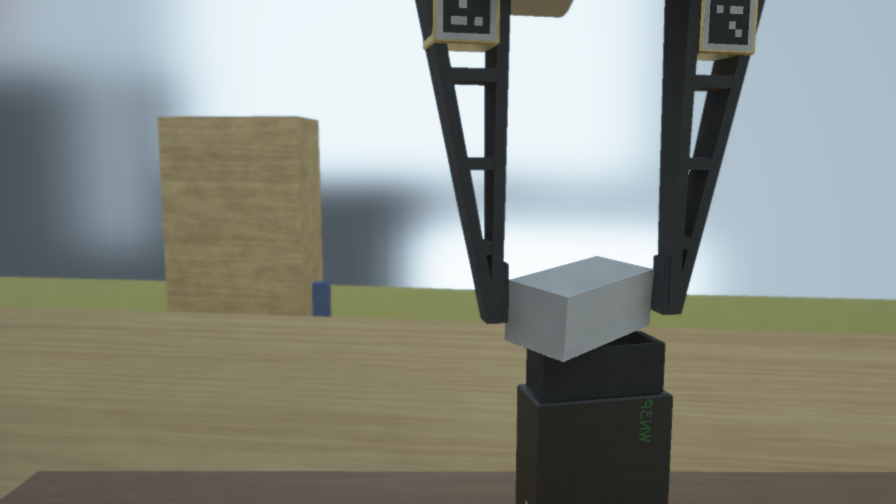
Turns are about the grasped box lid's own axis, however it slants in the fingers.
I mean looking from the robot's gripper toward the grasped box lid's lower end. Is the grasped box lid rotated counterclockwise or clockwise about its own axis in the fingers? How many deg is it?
counterclockwise, 32°

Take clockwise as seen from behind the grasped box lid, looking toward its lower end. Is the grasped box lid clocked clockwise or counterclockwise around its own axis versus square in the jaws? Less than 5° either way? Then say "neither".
counterclockwise
